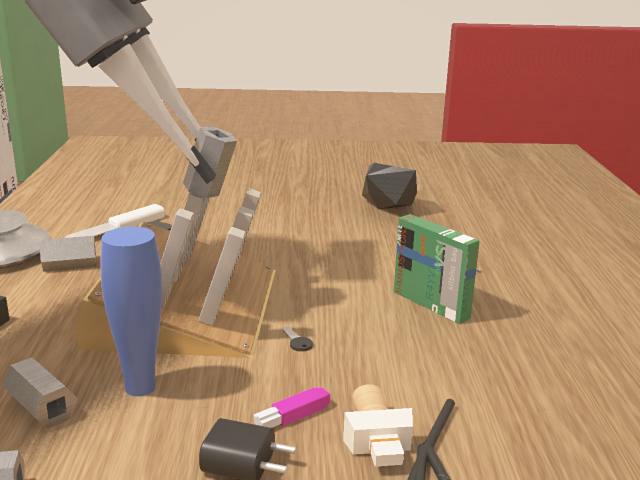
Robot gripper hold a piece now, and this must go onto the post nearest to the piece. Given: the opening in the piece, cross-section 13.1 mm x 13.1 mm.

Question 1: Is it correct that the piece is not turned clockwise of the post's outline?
No
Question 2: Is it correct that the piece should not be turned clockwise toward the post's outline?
Yes
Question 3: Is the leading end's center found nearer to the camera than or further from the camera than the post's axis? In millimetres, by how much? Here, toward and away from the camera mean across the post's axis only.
nearer, 2.2 mm
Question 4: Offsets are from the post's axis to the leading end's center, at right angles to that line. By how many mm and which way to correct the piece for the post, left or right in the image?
1.2 mm left
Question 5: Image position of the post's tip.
(198, 192)
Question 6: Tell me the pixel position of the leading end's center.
(200, 189)
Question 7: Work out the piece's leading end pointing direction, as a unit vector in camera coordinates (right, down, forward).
[-0.34, 0.86, 0.38]
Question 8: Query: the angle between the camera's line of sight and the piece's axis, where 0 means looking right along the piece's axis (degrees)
68°
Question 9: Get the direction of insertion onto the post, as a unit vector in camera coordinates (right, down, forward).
[-0.34, 0.86, 0.38]
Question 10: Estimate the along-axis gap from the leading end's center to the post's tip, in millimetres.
4.4 mm
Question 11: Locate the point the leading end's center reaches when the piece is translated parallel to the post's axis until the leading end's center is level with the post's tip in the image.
(199, 194)
